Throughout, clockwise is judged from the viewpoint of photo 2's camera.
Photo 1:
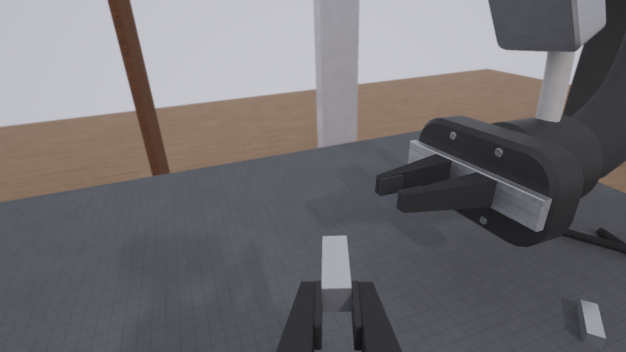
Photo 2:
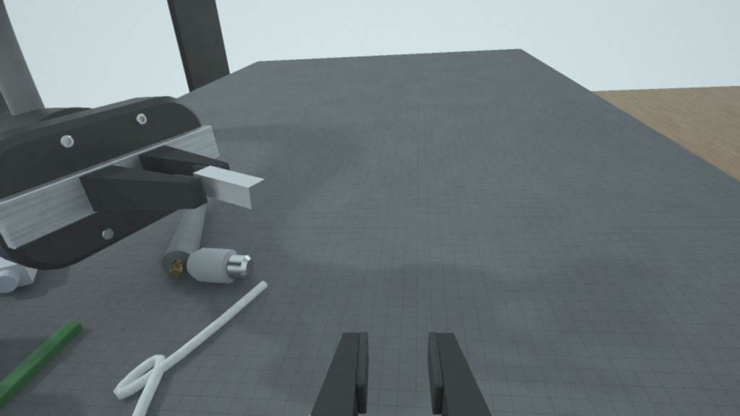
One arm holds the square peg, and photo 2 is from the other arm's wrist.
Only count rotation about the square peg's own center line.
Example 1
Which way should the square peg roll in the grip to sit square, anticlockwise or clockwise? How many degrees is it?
2 degrees anticlockwise
